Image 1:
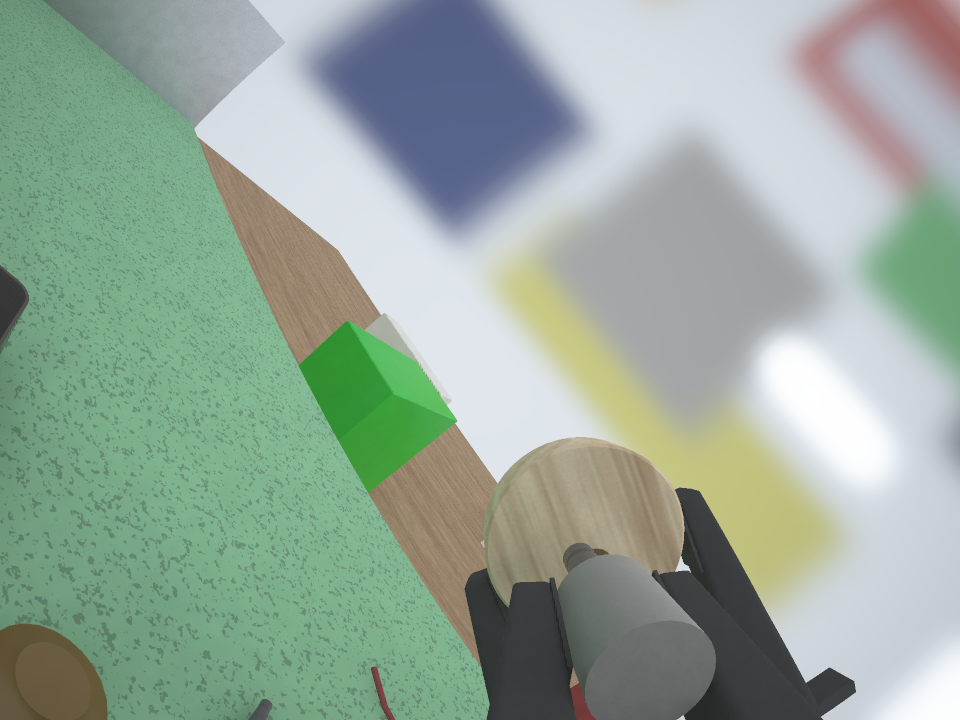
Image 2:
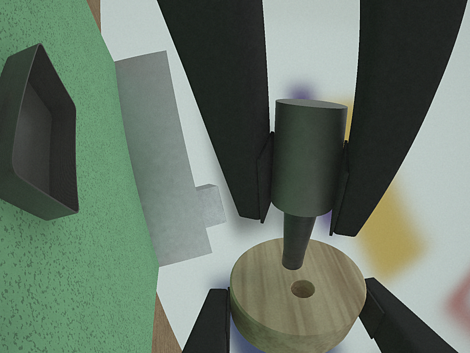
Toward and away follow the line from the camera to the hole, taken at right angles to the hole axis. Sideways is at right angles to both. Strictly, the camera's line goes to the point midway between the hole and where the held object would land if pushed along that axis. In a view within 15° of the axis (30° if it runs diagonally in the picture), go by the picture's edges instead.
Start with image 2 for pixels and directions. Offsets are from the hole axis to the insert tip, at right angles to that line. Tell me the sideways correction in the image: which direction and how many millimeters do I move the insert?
Right, 5.8 mm
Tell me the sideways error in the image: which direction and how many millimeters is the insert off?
Left, 5.8 mm
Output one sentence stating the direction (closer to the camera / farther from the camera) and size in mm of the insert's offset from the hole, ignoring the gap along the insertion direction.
The insert is 5.0 mm farther from the camera.
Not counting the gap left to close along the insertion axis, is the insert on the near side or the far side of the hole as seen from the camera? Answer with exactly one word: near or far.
far
